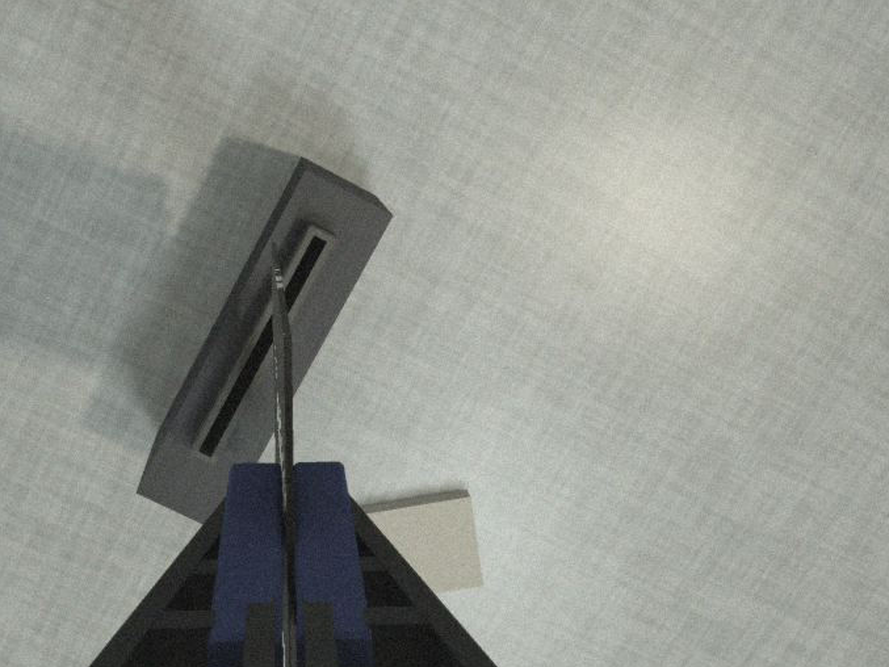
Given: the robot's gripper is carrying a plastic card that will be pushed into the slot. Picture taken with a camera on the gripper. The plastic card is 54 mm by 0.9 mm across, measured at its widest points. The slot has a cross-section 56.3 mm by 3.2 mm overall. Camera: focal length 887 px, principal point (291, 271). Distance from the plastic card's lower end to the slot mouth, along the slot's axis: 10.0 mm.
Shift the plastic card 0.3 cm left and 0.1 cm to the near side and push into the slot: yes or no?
No. Tilt the plastic card's tail end 3.0° to the far side, pivoting on its tip. Turn it 28.4° clockwise, as seen from its tail end. Then make that move, and push it straight in.
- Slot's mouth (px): (261, 349)
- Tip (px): (275, 369)
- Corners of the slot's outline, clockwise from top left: (314, 235), (327, 241), (210, 457), (198, 451)
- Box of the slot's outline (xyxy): [198, 235, 327, 457]
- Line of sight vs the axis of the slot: 16.9°
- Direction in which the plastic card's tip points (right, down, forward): [-0.04, -0.16, 0.99]
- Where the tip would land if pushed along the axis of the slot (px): (275, 354)
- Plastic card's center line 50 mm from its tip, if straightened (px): (273, 469)
